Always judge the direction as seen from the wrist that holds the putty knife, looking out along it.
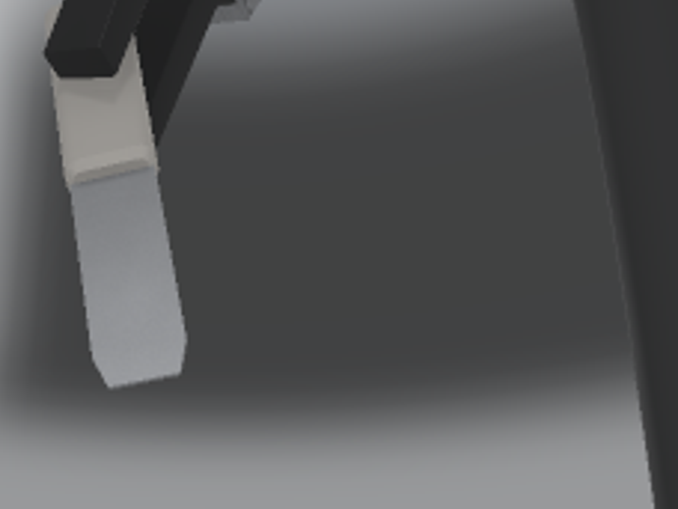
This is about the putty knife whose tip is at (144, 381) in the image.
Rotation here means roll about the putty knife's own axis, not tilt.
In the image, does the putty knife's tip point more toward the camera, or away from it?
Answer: Toward
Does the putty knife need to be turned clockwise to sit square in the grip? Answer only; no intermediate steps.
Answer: Yes
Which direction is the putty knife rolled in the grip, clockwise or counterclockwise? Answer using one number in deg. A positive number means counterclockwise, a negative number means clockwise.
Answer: 16
